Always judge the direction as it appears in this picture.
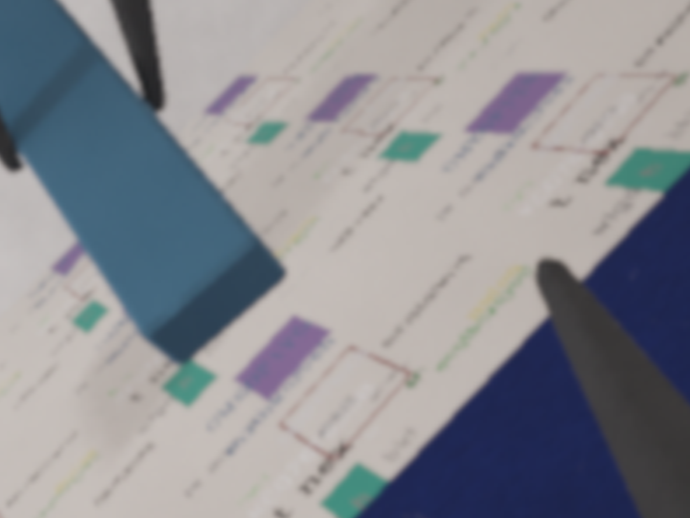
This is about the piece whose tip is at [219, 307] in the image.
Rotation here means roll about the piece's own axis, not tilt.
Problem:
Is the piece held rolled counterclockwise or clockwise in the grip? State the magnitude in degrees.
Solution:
counterclockwise, 20°
